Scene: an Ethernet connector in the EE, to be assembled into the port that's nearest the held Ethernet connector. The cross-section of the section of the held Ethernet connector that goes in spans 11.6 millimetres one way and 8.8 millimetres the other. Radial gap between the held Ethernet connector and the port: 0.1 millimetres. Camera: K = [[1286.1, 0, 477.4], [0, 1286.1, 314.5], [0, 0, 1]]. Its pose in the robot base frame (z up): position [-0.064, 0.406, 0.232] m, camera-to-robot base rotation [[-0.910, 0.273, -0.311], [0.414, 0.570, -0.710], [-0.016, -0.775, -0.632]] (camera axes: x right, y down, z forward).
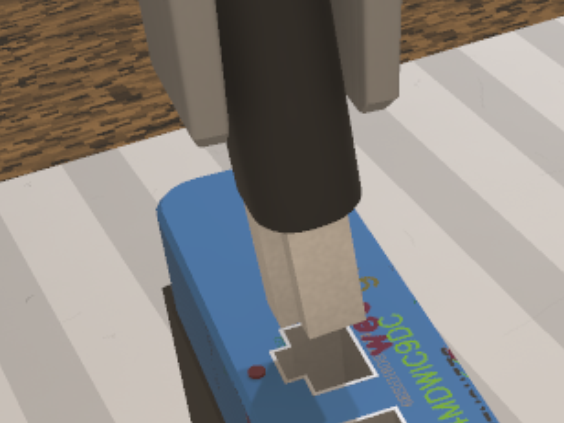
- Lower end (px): (321,301)
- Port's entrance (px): (327,352)
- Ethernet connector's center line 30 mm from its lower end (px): (273,65)

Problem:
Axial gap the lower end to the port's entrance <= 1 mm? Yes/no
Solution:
No
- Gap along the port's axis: 6.7 mm
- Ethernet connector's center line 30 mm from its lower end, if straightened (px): (292,61)
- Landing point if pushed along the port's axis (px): (326,346)
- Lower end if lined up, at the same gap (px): (322,307)

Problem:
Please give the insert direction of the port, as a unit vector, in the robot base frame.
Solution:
[0.00, 0.00, -1.00]

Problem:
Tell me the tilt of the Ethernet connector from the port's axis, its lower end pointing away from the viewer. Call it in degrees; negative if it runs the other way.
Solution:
1

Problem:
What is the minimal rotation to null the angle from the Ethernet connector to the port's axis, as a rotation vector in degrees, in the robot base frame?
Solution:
[0, -4, 0]

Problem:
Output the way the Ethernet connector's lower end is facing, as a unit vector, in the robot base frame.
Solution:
[-0.06, 0.01, -1.00]

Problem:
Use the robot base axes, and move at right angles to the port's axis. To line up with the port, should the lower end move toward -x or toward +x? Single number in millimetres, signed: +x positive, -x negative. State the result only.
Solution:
0.2

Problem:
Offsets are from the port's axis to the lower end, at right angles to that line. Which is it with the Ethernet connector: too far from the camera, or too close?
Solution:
Too far from the camera, 1.0 mm.

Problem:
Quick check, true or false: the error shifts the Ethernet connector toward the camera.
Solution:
False

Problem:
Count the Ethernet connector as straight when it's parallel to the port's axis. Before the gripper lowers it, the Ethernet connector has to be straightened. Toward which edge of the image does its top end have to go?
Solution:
Right

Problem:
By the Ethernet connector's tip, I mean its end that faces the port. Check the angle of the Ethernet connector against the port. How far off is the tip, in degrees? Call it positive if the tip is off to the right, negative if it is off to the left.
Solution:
+4°

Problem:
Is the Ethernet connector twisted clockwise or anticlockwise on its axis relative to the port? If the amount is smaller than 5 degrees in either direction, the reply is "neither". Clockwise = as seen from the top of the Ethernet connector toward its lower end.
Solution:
neither
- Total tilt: 4 degrees
